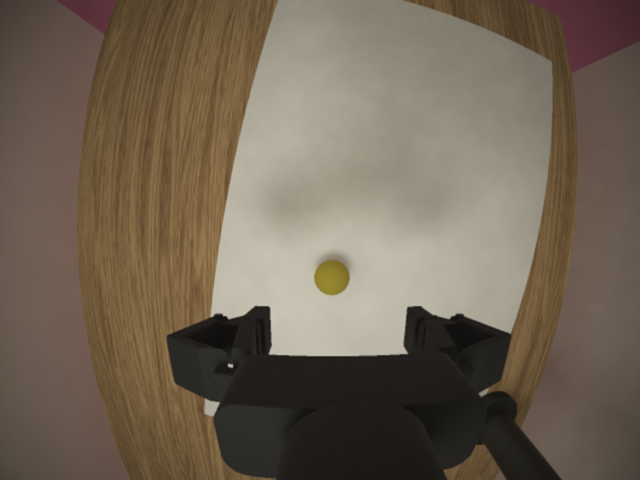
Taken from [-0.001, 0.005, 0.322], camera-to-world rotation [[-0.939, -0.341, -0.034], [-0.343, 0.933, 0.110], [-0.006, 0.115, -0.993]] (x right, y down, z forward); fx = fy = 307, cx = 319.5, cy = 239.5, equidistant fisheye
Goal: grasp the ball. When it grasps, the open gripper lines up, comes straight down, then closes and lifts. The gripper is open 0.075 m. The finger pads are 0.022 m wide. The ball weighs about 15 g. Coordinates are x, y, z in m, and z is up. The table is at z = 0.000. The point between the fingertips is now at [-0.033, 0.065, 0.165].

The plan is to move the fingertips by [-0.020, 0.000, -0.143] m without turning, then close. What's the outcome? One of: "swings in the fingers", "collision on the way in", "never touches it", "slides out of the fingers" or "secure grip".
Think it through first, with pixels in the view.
Open fingertips: [312, 277] and [385, 278]
Their height above the table: 0.022 m
Way in: clear.
The fingers overlap it by 0.015 m from their tips.
Width at the pads: 0.034 m
Once gripped, the pads press on it about 10° from head-on.
Weight: about 15 g
Center of mass: [331, 277], 0.000 m horizontally from the middle of where it's gripped
The pads can hold that.
Answer: secure grip
